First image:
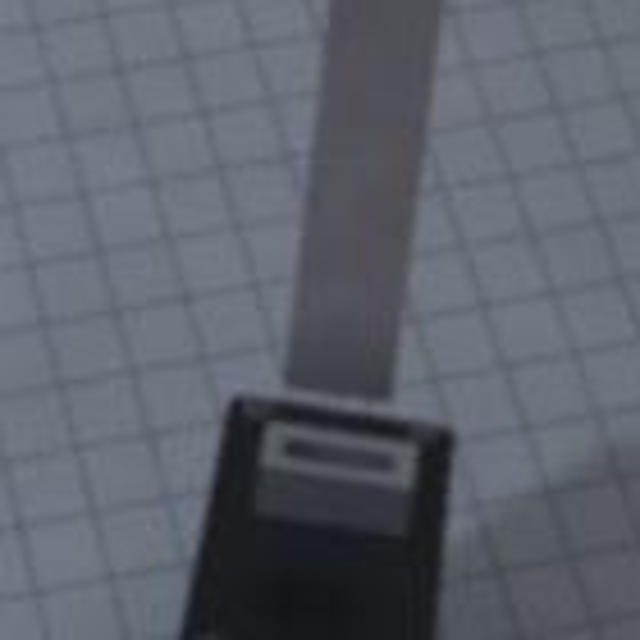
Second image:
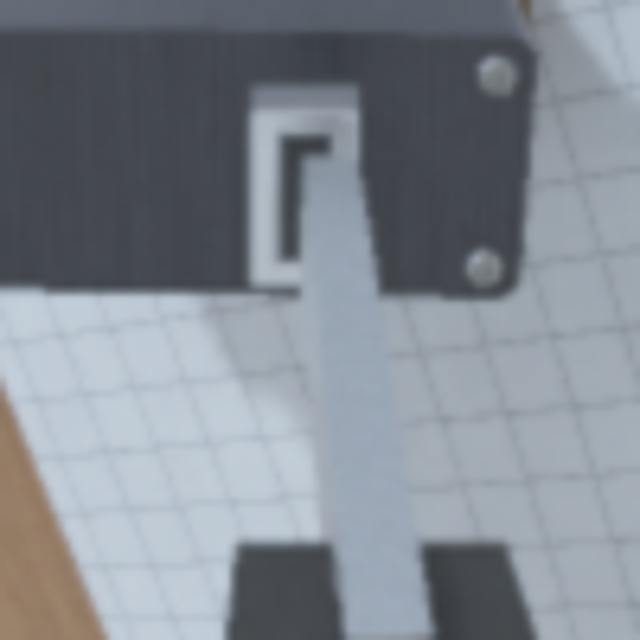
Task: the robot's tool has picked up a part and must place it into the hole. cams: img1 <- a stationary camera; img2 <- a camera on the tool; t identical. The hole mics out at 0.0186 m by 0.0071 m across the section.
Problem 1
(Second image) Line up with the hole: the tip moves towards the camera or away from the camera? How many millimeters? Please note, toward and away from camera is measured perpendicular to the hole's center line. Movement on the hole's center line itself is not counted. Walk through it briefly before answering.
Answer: The second image: tip at (328, 222), hole at (304, 201)
The first image: tip at (338, 387), hole at (340, 452)
Let g be the gap along the axis, d the offset away from the second image's camera, and s the offset to the right in the second image
s ≈ 3.0 mm
In the second image it looks 2.6 mm out along the axis: 0.41 g + 0.91 d - 0.01 s = 2.6
In the first image it looks 10.5 mm out along the axis: 0.86 g + 0.02 d + 0.5 s = 10.5
Solving: g = 10.5 mm, d = -1.8 mm
Answer: away, 1.8 mm
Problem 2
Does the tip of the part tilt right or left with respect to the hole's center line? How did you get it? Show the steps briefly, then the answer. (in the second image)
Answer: Tip at (328, 222)
50 mm back along its center line: (350, 420)
If it were straight, that would be at (333, 427)
The difference has a component of 17.1 px right
At about 9.67 px/mm, that's 17.1 / 9.67 = 1.8 mm
Its tail end leans asin(1.8 / 50) = 2° that way, so its tip points left
Answer: left
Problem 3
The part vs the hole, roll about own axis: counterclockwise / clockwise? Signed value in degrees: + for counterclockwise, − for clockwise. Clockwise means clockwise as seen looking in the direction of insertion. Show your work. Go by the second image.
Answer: Across its tip, its midline runs from (302, 222) to (354, 222)
Matched to the hole, that would run from (302, 222) to (354, 222)
So it's rolled about 0°
Answer: 0
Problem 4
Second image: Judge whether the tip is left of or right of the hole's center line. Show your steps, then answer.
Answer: Tip at (328, 222), hole at (304, 201)
Gap along the axis ≈ 10.4 mm
Pushed straight in, it lands at (327, 189)
Its miss has a component of 22.9 px right
Scale that way ≈ 7.53 px/mm
Offset = 22.9 / 7.53 = 3.0 mm
Answer: right
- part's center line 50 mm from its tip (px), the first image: (372, 113)
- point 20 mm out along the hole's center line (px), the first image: (355, 347)
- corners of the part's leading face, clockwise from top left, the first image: (285, 371), (393, 386), (391, 404), (282, 389)
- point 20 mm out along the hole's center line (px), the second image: (304, 268)
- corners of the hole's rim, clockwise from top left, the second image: (278, 136), (332, 137), (329, 264), (276, 263)
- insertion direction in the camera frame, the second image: [0.03, -0.51, 0.86]
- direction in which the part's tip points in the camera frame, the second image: [0.00, -0.49, 0.87]
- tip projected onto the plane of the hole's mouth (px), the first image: (330, 441)
